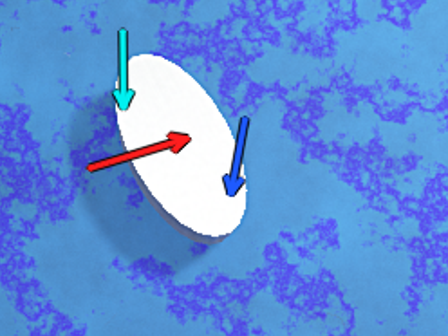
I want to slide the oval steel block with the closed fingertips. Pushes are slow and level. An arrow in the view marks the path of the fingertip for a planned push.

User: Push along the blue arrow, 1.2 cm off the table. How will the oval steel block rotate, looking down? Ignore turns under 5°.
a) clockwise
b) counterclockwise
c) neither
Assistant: a
